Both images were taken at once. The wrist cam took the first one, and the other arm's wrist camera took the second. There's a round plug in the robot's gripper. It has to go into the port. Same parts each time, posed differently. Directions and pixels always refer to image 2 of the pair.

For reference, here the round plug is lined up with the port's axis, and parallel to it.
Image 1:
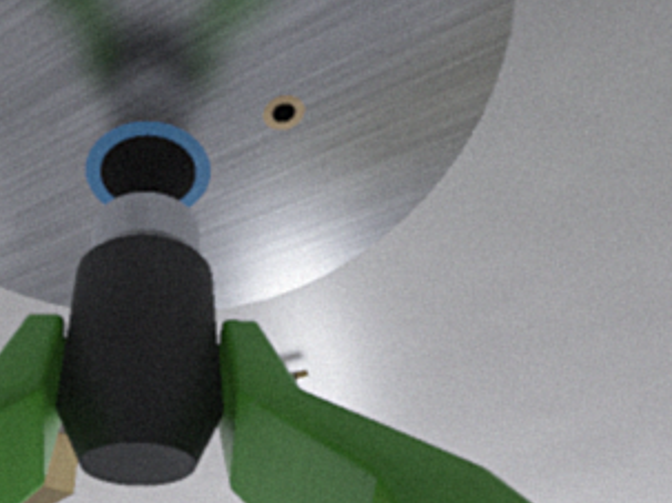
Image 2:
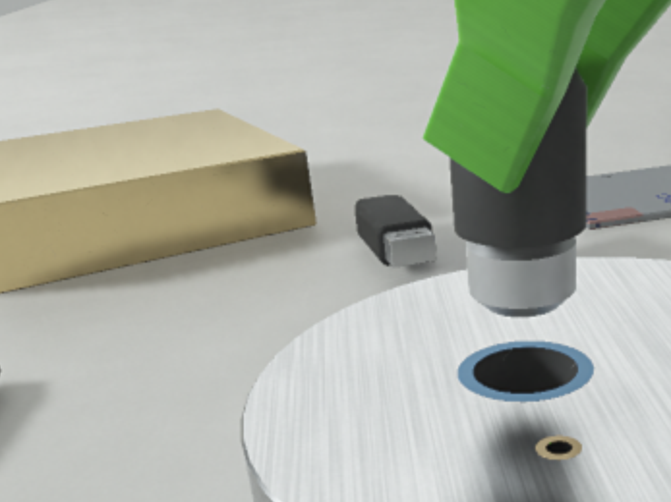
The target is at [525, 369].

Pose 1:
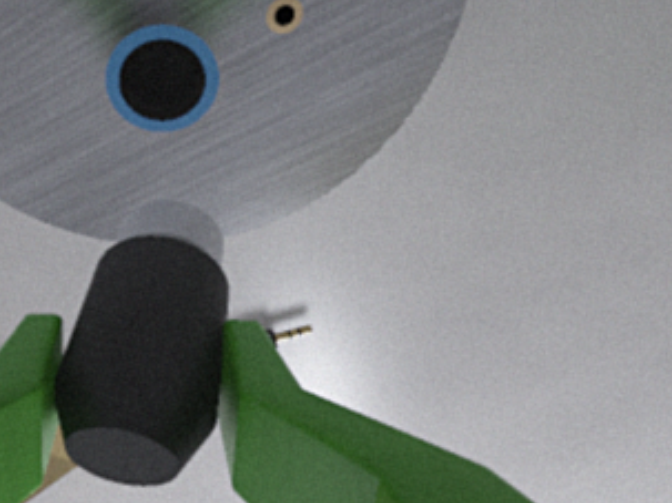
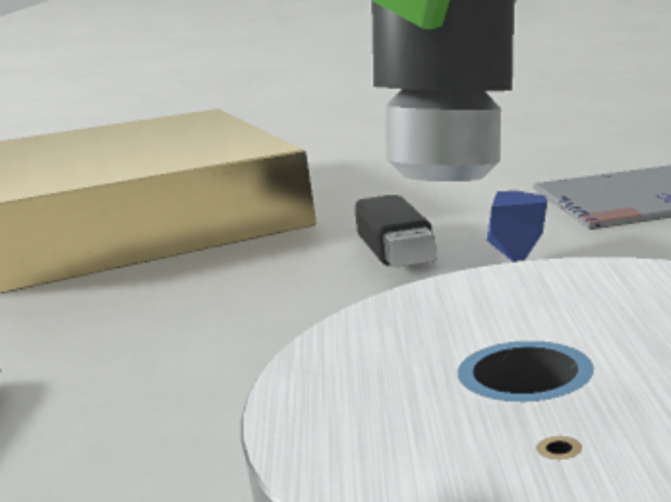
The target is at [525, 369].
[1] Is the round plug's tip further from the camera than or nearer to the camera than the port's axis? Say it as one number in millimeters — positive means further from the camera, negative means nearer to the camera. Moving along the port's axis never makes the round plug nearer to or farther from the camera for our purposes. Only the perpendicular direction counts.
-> 2.8
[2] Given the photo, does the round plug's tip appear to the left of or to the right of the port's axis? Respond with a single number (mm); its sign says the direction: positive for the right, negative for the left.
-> -12.4
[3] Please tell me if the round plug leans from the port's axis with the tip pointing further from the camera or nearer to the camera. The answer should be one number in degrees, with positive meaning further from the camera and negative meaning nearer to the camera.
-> -9

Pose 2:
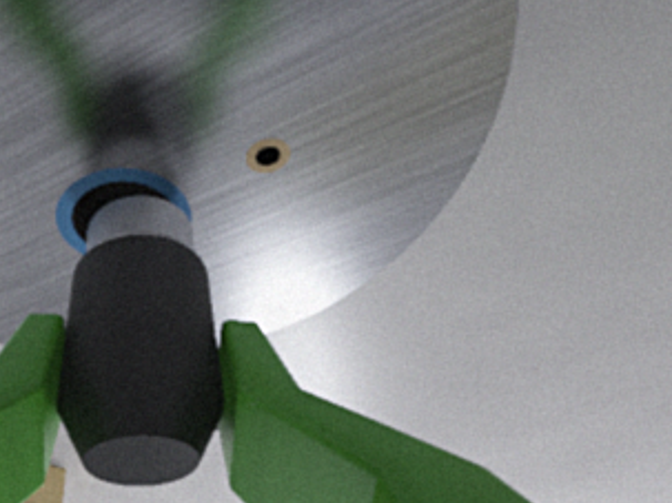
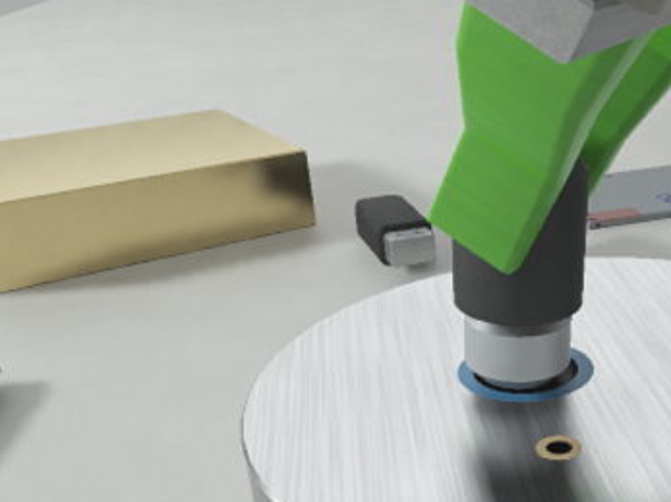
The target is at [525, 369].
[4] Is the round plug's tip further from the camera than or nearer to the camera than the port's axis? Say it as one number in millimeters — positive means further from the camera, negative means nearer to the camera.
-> -2.7
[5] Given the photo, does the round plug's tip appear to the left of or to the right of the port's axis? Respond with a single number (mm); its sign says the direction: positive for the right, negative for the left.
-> -1.5
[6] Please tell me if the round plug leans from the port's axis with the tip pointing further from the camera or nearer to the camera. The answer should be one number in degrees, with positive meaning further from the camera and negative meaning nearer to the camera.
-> 1

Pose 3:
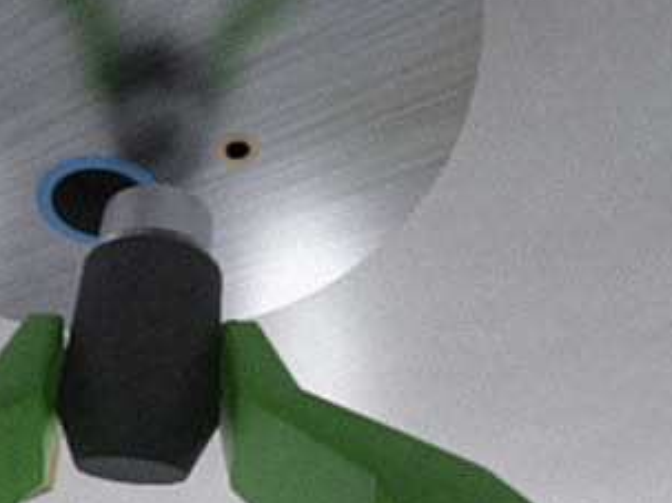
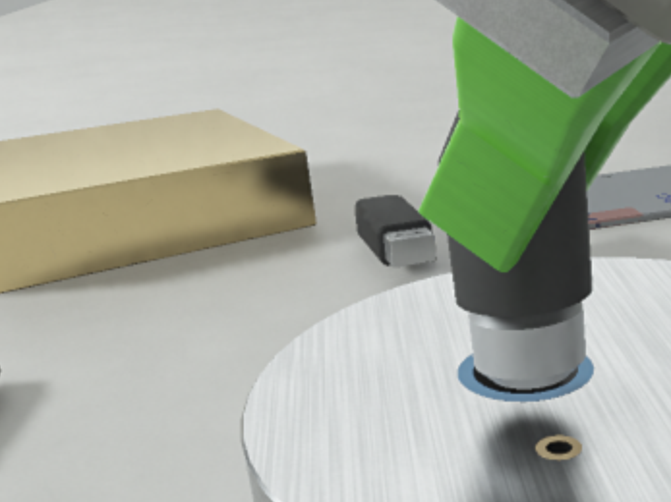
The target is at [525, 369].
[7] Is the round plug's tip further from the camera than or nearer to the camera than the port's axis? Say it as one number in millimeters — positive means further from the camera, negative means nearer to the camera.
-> -12.6
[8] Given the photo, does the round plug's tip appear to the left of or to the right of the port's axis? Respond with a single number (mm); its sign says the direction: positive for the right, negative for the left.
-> 1.0
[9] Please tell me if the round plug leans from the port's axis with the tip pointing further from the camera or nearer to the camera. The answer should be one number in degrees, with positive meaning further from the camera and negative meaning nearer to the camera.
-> -4

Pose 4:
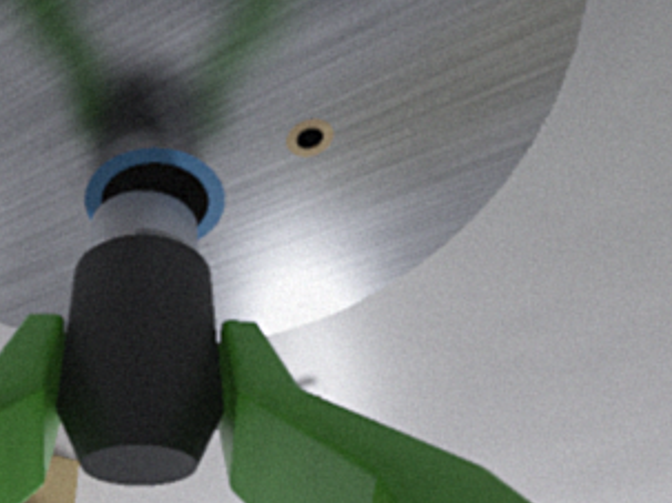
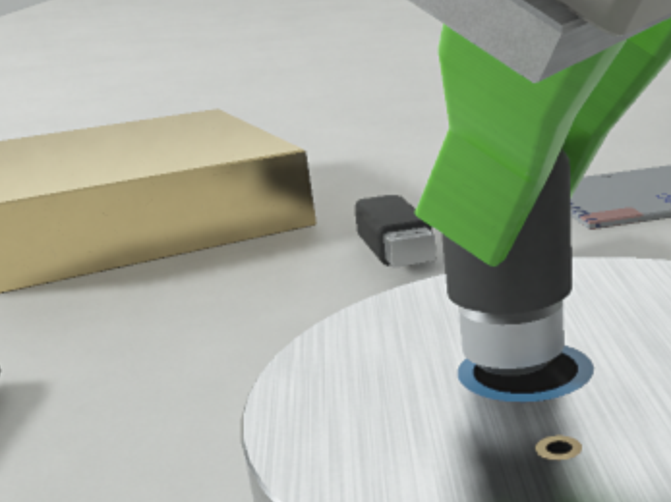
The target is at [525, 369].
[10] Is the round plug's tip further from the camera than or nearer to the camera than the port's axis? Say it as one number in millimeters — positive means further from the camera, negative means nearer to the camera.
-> 2.9
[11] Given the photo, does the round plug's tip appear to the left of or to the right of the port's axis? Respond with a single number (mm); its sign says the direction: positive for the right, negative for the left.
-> -2.1
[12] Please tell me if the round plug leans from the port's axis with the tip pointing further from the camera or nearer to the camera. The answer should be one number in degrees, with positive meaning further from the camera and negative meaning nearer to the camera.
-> 0
